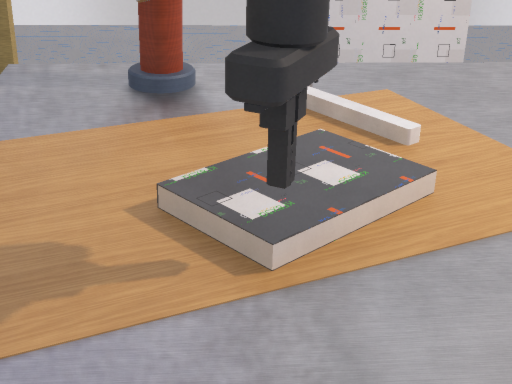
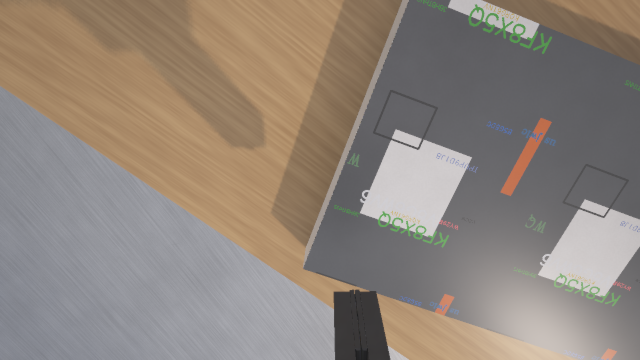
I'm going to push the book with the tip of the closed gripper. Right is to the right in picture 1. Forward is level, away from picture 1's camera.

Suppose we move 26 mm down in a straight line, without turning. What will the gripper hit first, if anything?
Nothing
